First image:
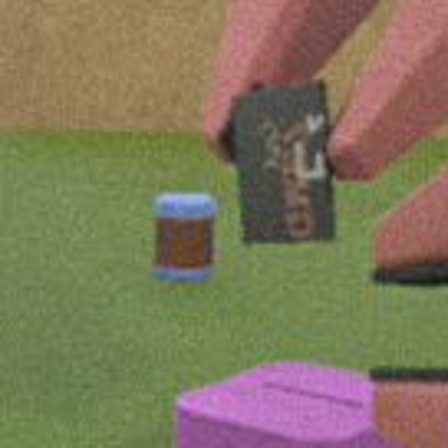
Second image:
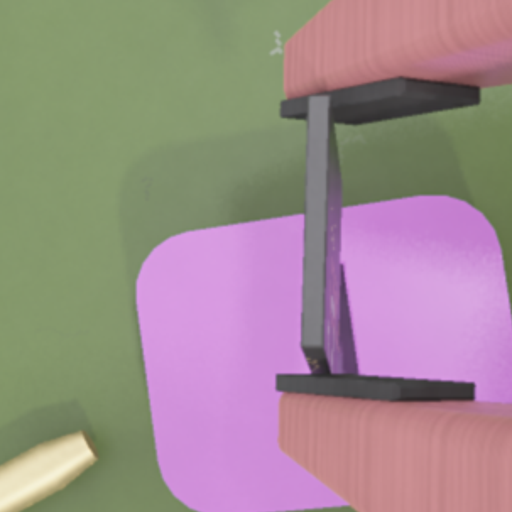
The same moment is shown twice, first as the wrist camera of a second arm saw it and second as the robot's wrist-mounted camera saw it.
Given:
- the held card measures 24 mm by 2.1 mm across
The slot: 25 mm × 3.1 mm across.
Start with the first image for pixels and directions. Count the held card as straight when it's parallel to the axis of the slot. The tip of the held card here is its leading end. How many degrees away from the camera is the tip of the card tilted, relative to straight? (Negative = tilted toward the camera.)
-5°

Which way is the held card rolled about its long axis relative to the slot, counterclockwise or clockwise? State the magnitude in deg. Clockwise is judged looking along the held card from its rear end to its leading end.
9° clockwise

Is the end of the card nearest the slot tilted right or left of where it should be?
right

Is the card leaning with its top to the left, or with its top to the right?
Top to the left

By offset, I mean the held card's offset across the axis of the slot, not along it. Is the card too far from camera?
Yes

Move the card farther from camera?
No
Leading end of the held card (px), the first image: [288, 242]
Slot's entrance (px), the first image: [311, 393]
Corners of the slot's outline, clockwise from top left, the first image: [257, 384], [265, 381], [367, 403], [360, 407]
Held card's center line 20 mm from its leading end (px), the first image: [281, 146]
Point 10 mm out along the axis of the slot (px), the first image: [313, 348]
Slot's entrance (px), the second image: [344, 355]
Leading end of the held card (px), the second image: [330, 287]
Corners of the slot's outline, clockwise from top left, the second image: [319, 266], [343, 263], [369, 446], [345, 448]
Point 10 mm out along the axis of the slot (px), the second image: [342, 355]
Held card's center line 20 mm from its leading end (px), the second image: [322, 247]
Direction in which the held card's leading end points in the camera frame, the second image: [0.31, 0.19, 0.93]
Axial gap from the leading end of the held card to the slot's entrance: 31.5 mm
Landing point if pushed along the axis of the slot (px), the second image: [338, 298]
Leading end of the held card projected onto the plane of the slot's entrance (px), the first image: [280, 386]
